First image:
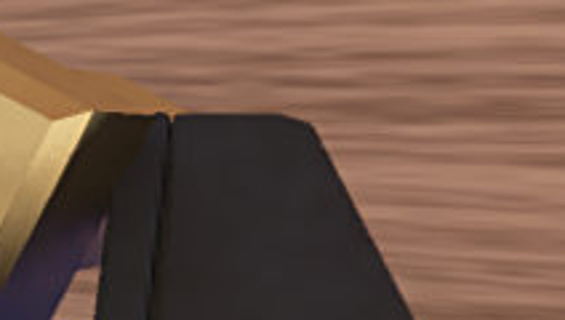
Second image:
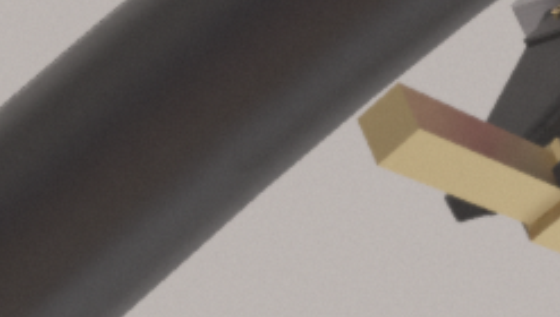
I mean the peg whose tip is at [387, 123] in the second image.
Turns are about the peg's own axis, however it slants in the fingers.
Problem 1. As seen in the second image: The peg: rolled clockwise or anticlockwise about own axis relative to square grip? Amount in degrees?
Anticlockwise, 27°

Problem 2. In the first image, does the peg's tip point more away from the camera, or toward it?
Away

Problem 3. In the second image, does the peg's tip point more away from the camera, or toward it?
Toward

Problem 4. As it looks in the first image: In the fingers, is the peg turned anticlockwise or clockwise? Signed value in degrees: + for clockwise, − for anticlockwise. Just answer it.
+27
